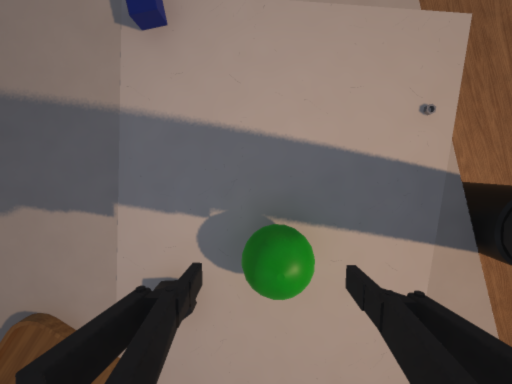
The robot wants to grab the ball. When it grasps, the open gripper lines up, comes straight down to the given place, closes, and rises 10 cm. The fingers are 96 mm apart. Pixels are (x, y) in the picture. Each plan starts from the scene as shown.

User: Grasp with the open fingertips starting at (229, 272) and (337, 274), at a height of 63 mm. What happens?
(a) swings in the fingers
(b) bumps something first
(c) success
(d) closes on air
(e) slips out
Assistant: e

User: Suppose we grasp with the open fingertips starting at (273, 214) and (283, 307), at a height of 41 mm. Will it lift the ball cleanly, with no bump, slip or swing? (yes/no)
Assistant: yes

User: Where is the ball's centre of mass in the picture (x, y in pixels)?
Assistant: (277, 260)
